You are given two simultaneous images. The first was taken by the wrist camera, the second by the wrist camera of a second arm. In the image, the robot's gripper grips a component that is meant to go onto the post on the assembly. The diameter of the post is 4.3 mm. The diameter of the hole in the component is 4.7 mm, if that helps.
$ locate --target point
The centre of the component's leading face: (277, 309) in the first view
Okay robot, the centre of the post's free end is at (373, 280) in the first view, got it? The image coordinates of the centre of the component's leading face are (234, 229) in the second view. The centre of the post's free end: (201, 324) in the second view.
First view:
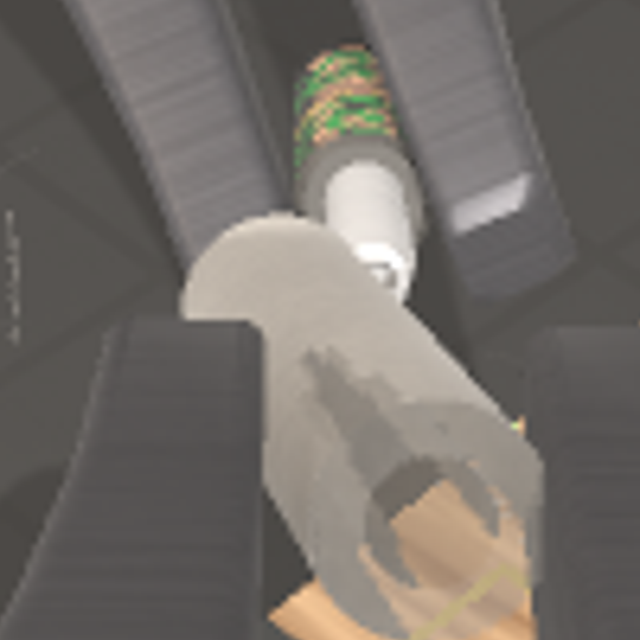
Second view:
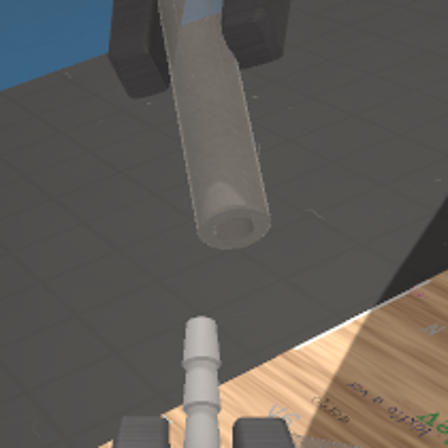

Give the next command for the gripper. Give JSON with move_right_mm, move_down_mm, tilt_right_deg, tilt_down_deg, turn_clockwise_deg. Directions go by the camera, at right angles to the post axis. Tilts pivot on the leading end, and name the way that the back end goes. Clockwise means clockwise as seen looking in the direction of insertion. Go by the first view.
{"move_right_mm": 4.6, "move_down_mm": 0.8, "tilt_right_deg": -8, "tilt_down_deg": 0, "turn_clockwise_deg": 0}
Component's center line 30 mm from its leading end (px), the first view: (390, 466)
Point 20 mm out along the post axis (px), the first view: (384, 369)
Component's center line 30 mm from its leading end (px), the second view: (198, 41)
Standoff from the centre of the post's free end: 11.3 mm
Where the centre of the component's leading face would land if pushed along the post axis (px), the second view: (236, 313)
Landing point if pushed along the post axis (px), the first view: (277, 262)

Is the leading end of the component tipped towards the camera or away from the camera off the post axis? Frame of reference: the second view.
Towards

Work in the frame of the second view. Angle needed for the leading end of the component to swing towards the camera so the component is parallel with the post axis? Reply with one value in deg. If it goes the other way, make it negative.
-2.5
